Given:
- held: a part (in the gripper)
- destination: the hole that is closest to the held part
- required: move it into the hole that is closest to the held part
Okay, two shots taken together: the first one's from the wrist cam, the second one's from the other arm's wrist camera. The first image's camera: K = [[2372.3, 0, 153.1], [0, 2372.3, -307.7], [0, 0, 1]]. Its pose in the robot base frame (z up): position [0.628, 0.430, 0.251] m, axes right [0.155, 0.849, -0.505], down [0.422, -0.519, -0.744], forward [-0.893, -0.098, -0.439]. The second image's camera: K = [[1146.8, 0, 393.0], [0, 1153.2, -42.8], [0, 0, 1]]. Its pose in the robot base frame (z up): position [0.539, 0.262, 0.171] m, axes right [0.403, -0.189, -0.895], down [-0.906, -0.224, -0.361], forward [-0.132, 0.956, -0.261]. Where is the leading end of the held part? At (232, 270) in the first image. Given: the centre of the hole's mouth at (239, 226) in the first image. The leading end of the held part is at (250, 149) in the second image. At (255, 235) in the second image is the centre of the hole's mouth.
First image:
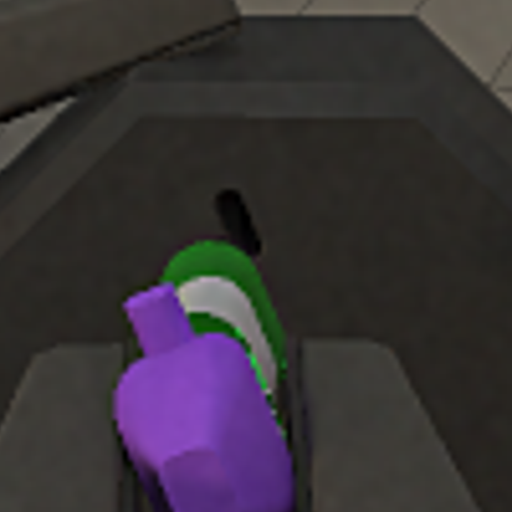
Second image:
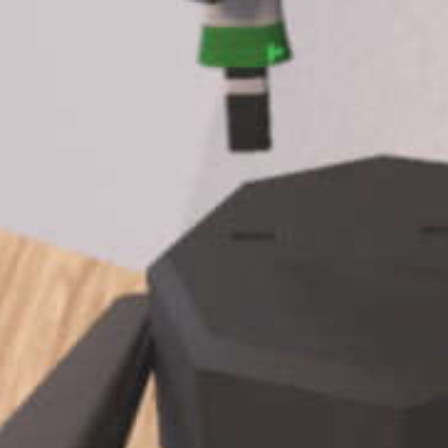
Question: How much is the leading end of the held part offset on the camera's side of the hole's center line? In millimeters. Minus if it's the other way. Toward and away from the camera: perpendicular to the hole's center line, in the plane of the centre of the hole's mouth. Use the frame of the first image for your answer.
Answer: +0.1

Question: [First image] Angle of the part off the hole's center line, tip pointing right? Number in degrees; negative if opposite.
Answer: 0

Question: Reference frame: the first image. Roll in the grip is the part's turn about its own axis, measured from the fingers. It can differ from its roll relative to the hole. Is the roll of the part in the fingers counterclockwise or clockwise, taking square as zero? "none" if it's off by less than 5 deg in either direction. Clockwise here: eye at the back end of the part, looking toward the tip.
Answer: Counterclockwise
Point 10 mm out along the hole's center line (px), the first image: (233, 265)
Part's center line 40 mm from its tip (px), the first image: (200, 487)
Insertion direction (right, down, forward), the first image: [0.08, -0.06, 1.00]
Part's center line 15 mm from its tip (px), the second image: (243, 32)
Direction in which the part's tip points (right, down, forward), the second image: [0.02, 0.97, 0.23]
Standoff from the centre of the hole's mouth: 11.4 mm
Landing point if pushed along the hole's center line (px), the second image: (254, 235)
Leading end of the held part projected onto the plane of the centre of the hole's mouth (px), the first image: (239, 225)
